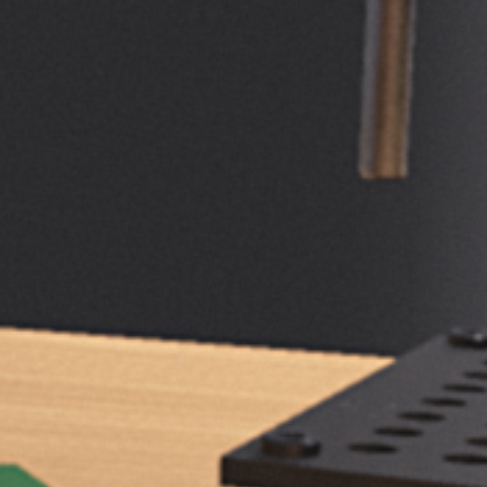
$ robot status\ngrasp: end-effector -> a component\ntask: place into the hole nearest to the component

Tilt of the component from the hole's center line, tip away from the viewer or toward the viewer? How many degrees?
away, 1°
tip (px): (382, 176)
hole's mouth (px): (371, 448)
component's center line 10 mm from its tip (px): (387, 74)
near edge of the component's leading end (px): (382, 179)
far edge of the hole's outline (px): (372, 443)
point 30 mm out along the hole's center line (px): (384, 152)
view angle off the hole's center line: 79°
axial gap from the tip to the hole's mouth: 27.6 mm
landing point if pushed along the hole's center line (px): (370, 447)
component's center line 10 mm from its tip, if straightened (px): (386, 74)
